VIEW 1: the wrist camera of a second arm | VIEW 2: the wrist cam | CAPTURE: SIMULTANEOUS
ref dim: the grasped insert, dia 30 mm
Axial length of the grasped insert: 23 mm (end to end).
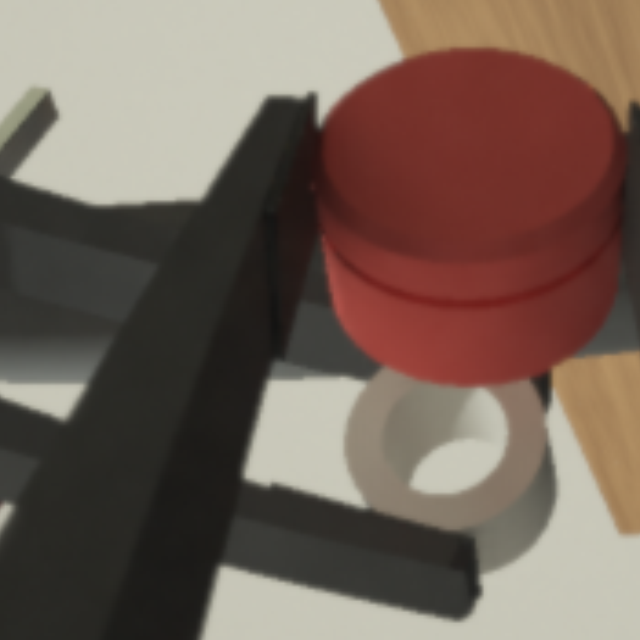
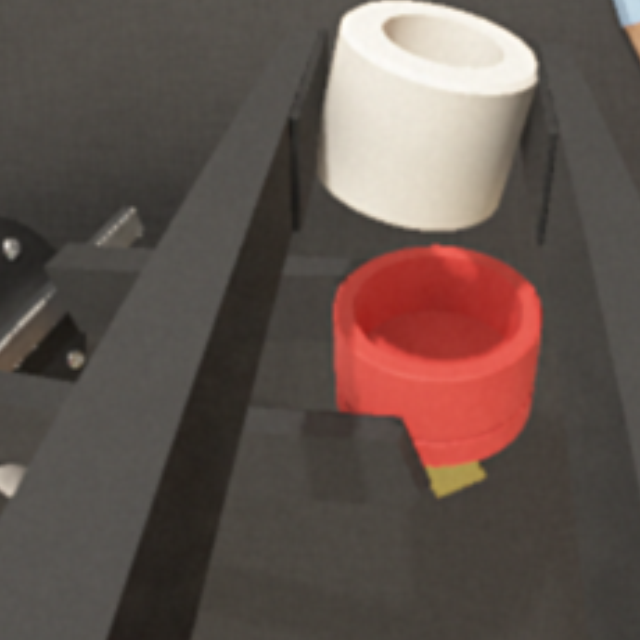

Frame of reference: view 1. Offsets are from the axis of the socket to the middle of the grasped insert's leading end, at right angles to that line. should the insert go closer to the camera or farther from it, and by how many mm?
farther from the camera, 4.0 mm

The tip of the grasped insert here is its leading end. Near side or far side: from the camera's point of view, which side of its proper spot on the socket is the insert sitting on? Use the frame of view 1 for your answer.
Near side
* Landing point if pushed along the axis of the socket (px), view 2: [404, 319]
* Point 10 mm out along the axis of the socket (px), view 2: [440, 263]
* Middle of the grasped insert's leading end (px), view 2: [407, 173]
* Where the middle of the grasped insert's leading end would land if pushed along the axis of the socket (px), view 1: [431, 300]
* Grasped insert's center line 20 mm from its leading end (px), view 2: [437, 59]
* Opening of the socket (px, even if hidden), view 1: [474, 274]
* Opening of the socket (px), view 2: [438, 307]

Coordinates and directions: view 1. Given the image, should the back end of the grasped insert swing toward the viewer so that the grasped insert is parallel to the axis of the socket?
Yes

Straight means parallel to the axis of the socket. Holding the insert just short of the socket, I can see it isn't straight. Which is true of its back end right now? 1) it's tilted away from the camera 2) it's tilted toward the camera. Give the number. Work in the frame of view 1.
1

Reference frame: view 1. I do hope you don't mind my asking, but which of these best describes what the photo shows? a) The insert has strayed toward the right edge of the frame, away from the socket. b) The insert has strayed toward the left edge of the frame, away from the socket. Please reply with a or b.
b

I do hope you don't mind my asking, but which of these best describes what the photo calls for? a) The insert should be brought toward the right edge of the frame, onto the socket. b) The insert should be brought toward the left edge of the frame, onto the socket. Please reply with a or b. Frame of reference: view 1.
a

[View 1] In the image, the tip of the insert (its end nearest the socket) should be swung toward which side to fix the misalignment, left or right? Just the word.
right
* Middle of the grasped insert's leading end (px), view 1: [444, 435]
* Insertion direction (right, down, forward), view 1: [-0.06, -0.74, -0.67]

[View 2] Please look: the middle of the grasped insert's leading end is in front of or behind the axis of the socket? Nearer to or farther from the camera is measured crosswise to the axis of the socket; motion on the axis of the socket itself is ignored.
In front

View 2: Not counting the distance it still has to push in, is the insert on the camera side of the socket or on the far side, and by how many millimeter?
On the camera side, 3.7 mm.
